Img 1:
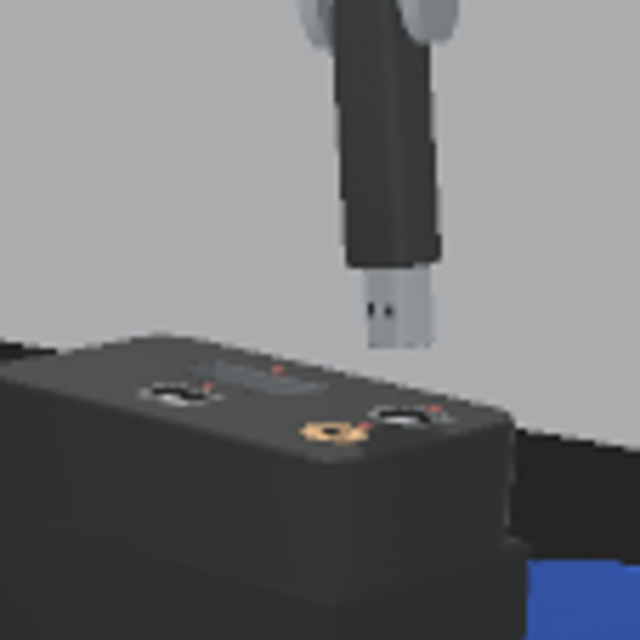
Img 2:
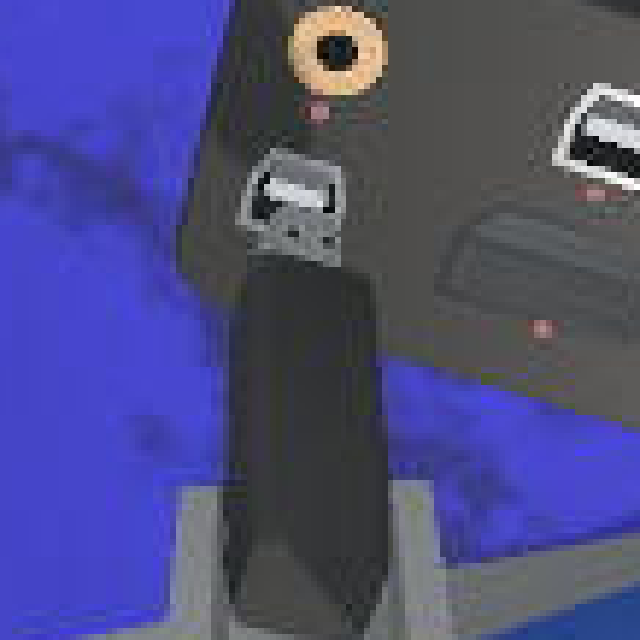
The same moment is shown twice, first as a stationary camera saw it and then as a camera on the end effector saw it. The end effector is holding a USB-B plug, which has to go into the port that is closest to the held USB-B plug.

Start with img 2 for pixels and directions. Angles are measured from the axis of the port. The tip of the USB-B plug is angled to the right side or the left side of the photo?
It is angled to the left side.
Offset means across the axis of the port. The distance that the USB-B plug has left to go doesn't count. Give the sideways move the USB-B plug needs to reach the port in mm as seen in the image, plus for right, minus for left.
-1.7 mm
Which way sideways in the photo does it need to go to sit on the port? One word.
left
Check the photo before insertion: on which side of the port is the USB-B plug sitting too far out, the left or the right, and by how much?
The right, 1.7 mm
